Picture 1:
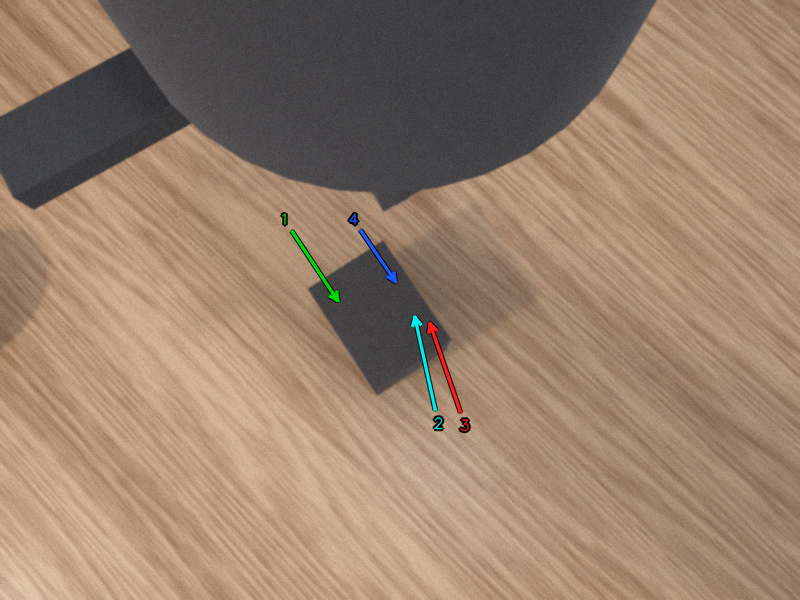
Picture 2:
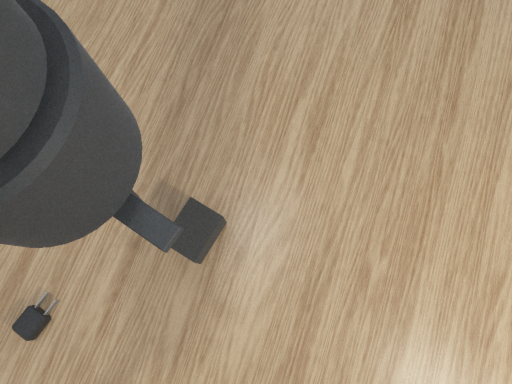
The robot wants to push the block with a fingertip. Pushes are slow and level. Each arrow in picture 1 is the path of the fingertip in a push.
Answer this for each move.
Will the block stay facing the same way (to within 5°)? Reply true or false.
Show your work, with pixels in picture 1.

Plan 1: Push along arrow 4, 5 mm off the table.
Center of mass: (380, 321)
Path: (360, 230) to (395, 281)
Looking along the push, its line passes 18 mm left of the center of mass.
Pushing on the left turns it clockwise.
Answer: false
